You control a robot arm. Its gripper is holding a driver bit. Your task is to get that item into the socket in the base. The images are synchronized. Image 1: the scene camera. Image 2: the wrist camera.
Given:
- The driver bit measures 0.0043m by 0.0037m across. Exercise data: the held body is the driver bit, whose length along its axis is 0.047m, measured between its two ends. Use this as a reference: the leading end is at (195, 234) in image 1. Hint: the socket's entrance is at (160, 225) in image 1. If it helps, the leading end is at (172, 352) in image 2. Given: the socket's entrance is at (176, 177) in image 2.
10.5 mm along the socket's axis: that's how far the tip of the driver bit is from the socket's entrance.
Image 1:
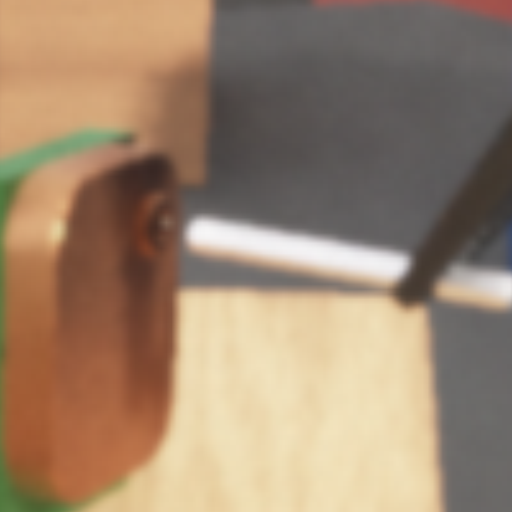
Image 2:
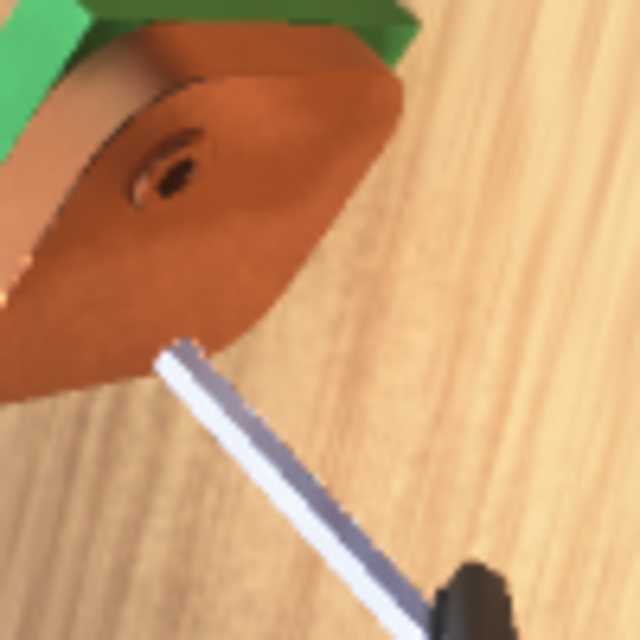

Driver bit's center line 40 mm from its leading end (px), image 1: (467, 284)
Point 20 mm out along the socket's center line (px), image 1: (290, 241)
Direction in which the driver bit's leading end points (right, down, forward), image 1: [-0.88, -0.19, 0.44]
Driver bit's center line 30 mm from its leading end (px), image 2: (401, 607)
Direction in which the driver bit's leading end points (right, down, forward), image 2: [-0.68, -0.62, 0.39]
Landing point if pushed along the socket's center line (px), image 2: (101, 271)
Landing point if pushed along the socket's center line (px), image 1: (126, 226)
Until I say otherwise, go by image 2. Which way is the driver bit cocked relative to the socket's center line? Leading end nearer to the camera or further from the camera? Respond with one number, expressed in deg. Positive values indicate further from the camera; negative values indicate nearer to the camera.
-3
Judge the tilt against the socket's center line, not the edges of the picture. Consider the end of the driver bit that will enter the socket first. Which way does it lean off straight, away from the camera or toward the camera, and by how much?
Toward the camera, 3°
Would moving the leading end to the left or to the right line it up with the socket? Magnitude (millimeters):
Right, 10.4 mm
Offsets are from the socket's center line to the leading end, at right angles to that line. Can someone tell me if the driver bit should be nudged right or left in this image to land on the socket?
It should be nudged right.
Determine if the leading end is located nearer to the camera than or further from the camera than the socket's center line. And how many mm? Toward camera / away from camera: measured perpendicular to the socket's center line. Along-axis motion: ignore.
Further, 4.1 mm
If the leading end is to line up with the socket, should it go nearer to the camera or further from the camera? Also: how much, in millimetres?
Nearer, 4.1 mm
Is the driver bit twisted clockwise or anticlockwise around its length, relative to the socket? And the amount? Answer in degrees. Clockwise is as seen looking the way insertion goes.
Unclear from this view: probably between 9° clockwise and 32° anticlockwise. I'd look again from closer, or from another side.
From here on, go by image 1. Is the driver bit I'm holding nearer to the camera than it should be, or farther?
It's nearer than it should be.
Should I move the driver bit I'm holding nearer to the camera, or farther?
I should move it farther.
